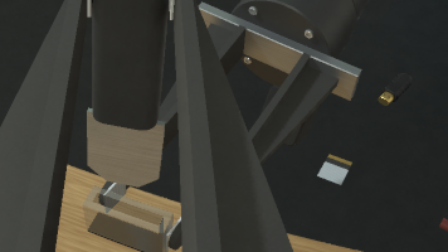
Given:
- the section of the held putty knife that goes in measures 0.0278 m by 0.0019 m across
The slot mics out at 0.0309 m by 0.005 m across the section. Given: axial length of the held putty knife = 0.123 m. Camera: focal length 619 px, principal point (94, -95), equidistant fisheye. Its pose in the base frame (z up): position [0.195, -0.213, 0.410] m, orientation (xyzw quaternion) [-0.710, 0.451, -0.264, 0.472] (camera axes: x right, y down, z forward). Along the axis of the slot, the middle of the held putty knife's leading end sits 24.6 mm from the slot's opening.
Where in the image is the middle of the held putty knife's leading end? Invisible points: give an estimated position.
(122, 183)
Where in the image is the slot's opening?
(127, 209)
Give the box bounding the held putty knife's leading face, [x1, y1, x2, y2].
[106, 179, 138, 187]
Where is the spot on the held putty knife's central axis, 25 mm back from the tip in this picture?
(124, 141)
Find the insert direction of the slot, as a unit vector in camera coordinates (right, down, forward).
[0.08, 0.85, 0.53]
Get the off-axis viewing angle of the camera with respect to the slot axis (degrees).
30
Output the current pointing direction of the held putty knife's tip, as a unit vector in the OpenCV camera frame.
[0.00, 0.90, 0.44]
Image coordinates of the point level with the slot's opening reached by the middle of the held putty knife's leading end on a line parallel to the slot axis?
(125, 213)
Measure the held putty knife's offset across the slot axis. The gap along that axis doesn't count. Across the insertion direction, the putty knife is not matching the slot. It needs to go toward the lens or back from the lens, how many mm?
Back from the lens, 2 mm.
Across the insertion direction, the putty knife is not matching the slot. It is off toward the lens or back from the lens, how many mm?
Toward the lens, 2 mm.
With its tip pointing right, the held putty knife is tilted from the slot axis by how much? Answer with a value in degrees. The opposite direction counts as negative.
-5
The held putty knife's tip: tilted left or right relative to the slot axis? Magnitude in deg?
5 deg left
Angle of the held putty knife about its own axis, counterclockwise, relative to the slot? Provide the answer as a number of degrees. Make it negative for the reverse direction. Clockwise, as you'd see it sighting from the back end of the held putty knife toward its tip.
11
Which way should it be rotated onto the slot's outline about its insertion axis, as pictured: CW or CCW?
CW
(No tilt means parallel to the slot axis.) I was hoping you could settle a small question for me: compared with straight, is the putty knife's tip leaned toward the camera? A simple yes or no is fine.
Yes
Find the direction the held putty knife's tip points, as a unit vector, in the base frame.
[0.00, 0.06, -1.00]
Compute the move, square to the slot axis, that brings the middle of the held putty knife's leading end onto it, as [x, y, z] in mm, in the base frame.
[2.3, 0.0, 0.3]
